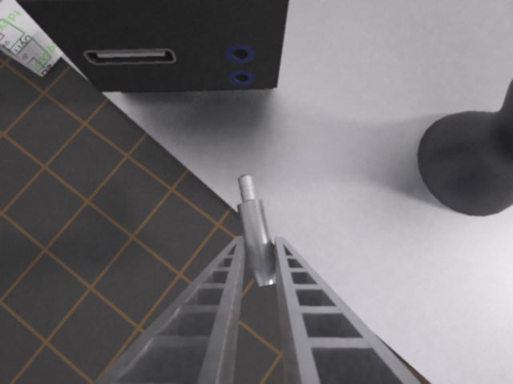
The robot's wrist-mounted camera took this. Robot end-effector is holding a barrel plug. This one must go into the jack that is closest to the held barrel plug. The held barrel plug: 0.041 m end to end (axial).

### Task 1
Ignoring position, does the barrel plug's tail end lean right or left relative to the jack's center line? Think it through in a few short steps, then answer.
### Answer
Tip at (244, 176)
30 mm back along its center line: (260, 254)
If it were straight, that would be at (246, 256)
The difference has a component of 13.4 px right
At about 2.79 px/mm, that's 13.4 / 2.79 = 4.8 mm
Its tail end leans asin(4.8 / 30) = 9° that way, so its tip points left
So: Right
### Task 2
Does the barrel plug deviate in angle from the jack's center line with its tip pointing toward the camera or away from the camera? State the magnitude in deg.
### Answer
Away, 4°
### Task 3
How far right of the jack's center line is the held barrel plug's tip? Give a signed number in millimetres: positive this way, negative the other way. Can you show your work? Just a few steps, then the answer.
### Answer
Tip at (244, 176), jack at (241, 78)
Gap along the axis ≈ 41.0 mm
Pushed straight in, it lands at (241, 79)
Its miss has a component of 0.4 px right
Scale that way ≈ 2.46 px/mm
Offset = 0.4 / 2.46 = 0.2 mm
So: +0.2
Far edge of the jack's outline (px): (241, 82)
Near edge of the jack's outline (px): (241, 74)
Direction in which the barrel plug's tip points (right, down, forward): [-0.20, -0.94, 0.27]
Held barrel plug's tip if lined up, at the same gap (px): (244, 175)
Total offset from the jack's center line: 0.8 mm
